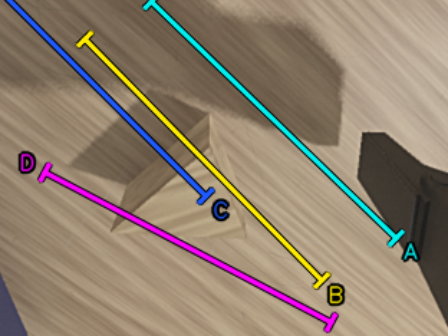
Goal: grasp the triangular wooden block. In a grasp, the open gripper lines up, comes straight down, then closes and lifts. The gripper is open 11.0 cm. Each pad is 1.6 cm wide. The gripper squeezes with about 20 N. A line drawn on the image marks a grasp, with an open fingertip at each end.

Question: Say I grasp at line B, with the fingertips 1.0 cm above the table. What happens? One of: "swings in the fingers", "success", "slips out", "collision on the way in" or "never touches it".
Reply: success
